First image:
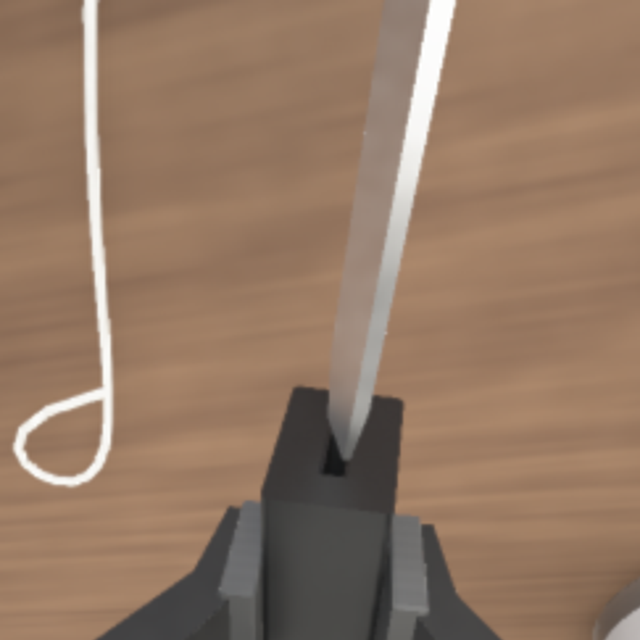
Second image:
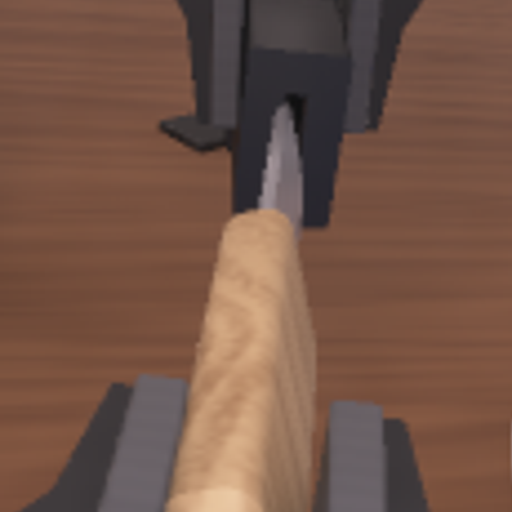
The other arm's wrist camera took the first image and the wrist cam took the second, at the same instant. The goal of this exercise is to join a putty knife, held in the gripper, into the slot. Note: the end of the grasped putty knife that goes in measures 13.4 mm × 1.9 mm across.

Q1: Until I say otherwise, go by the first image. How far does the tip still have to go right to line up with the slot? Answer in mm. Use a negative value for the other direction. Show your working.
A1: Tip at (338, 438), slot at (339, 443)
Gap along the axis ≈ 2.0 mm
Pushed straight in, it lands at (337, 451)
Its miss has a component of 0.7 px left
Scale that way ≈ 7.47 px/mm
Offset = 0.7 / 7.47 = 0.1 mm
=> 0.1
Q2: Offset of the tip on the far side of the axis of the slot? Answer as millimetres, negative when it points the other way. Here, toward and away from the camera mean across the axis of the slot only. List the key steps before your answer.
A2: The first image: tip at (338, 438), slot at (339, 443)
The second image: tip at (292, 135), slot at (290, 143)
Let g be the gap along the axis, d the offset away from the first image's camera, and s the offset to the right in the first image
s ≈ -0.1 mm
In the first image it looks 0.6 mm out along the axis: 0.85 g + 0.53 d = 0.6
In the second image it looks -1.2 mm out along the axis: 0.34 g + 0.93 d - 0.16 s = -1.2
Solving: g = 2.0 mm, d = -2.0 mm
=> -2.0
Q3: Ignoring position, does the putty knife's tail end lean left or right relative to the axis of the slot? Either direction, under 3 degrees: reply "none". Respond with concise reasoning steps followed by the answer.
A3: Tip at (338, 438)
30 mm back along its center line: (385, 172)
If it were straight, that would be at (360, 168)
The difference has a component of 25.9 px right
At about 10.19 px/mm, that's 25.9 / 10.19 = 2.5 mm
Its tail end leans asin(2.5 / 30) = 5° that way, so its tip points left
=> Right
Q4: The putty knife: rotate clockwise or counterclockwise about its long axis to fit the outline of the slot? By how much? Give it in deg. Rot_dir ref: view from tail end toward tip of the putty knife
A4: Clockwise, 18 degrees
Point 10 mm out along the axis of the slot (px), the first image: (344, 372)
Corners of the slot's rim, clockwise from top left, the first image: (334, 414), (354, 417), (343, 475), (322, 472)
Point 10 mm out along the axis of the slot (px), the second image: (292, 166)
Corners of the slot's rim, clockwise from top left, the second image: (287, 96), (304, 98), (293, 187), (276, 185)
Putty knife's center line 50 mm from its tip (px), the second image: (275, 269)
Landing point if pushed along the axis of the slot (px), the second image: (291, 130)
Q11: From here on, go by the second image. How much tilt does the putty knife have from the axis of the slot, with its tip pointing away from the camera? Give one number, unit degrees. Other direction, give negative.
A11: 1
